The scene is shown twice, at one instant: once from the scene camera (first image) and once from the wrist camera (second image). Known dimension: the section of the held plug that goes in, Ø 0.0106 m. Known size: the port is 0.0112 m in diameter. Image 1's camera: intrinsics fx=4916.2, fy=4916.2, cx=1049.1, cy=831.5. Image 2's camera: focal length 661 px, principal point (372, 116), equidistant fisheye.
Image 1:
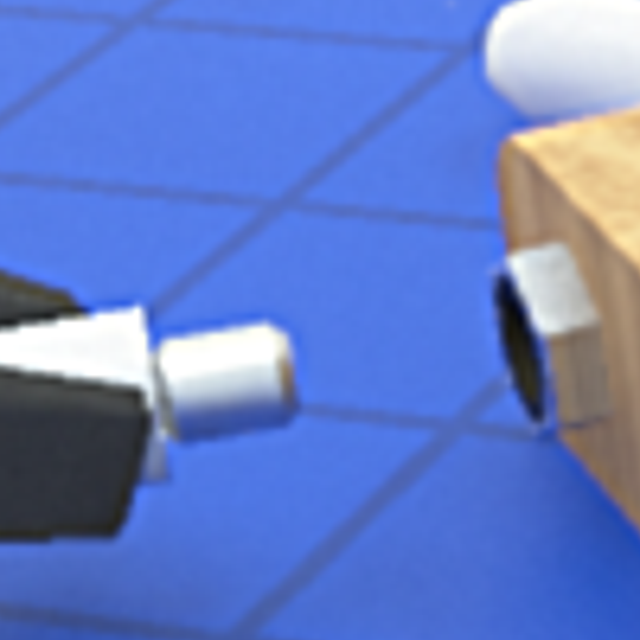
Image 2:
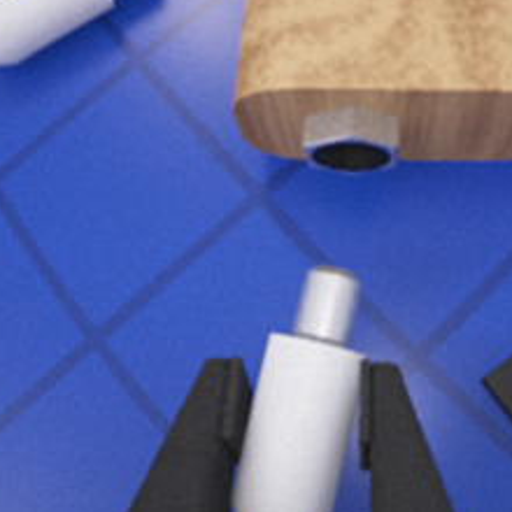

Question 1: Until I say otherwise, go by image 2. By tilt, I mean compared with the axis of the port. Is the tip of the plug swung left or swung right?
It's swung right.
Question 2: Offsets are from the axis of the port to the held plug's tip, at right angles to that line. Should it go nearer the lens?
No
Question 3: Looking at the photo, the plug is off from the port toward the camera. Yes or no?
Yes
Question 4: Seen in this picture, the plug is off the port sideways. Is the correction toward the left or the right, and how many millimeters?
Toward the right, 2.2 mm
